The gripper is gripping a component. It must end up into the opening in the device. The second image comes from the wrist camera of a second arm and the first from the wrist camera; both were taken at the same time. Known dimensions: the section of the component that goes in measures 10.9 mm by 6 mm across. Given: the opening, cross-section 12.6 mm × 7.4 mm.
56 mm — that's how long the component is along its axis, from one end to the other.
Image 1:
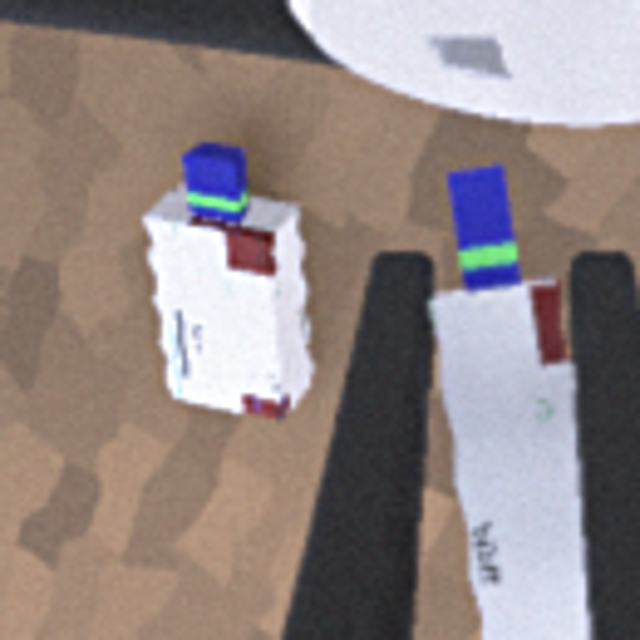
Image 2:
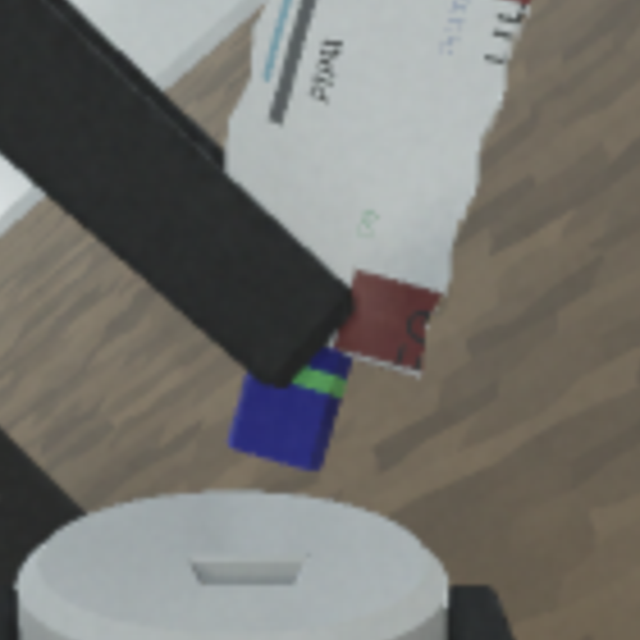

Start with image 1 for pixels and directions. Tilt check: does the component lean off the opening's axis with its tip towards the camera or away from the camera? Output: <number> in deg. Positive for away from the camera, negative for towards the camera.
-13
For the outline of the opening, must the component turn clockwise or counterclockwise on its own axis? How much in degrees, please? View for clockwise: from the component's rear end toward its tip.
Counterclockwise, 8 degrees
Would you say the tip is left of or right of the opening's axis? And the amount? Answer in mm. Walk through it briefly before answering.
Tip at (474, 170), opening at (468, 57)
Gap along the axis ≈ 12.0 mm
Pushed straight in, it lands at (491, 67)
Its miss has a component of 24.0 px right
Scale that way ≈ 9.1 px/mm
Offset = 24.0 / 9.1 = 2.6 mm
Answer: Right, 2.6 mm
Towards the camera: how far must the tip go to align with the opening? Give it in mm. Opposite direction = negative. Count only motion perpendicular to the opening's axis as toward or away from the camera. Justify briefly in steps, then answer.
Image 1: tip at (474, 170), opening at (468, 57)
Image 2: tip at (270, 459), opening at (248, 570)
Let g be the gap along the axis, d the offset away from image 1's camera, and s the offset to the right in image 1
s ≈ 2.6 mm
In image 1 it looks 12.0 mm out along the axis: 0.94 g + 0.34 d = 12.0
In image 2 it looks 2.4 mm across the axis (right is positive): 0.98 d + 0.19 s = 2.4
Solving: g = 12.1 mm, d = 1.9 mm
Answer: 1.9
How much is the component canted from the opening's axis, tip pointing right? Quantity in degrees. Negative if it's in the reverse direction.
-18
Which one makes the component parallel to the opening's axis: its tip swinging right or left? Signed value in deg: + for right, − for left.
18
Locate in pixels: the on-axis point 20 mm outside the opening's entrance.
(440, 232)
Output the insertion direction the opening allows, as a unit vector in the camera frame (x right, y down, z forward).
[0.14, -0.97, 0.20]
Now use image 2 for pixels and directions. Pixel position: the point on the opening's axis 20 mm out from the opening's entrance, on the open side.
(249, 393)
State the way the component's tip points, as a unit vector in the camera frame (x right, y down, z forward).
[-0.27, 0.95, 0.13]
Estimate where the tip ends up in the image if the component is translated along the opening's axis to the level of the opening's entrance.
(270, 562)
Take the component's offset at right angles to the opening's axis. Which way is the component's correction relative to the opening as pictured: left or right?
Left
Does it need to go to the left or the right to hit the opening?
left
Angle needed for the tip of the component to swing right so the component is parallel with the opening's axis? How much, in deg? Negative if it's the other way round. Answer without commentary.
15
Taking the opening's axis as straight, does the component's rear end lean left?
No
